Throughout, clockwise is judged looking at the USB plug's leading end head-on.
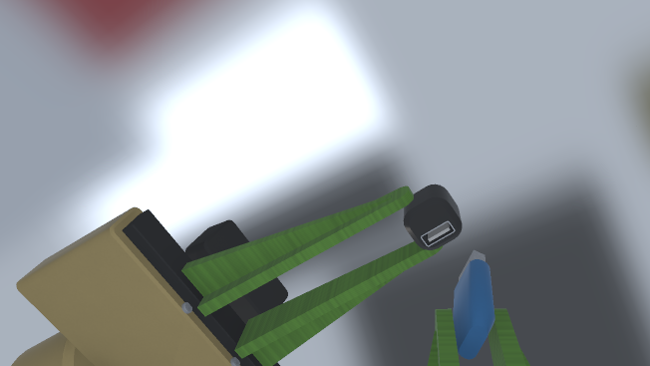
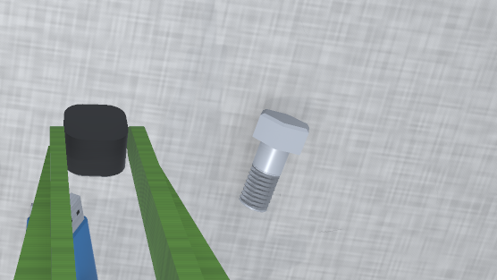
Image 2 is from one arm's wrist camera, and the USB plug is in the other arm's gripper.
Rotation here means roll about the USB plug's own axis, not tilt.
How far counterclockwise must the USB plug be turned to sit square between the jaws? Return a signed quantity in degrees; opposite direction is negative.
-25

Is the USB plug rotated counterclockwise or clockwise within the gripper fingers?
Counterclockwise
